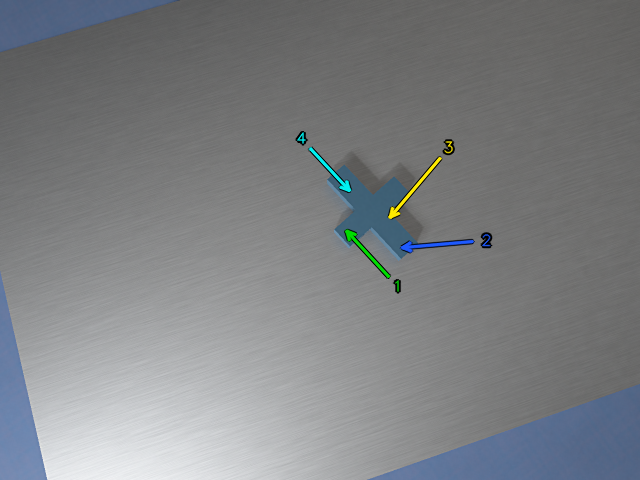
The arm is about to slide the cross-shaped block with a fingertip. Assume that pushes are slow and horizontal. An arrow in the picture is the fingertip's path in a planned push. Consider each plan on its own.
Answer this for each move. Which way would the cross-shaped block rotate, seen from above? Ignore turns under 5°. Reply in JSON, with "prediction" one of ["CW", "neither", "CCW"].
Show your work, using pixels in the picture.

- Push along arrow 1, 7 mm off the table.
Center of mass: [371, 212]
Path: [388, 276] to [346, 231]
Looking along the push, its line passes 25 mm left of the center of mass.
Pushing on the left turns it clockwise.
Answer: {"prediction": "CW"}

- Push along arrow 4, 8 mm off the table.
Center of mass: [371, 212]
Path: [310, 148] to [349, 190]
Looking along the push, its line passes 1 mm right of the center of mass.
That leaves almost no lever to turn it.
Answer: {"prediction": "neither"}
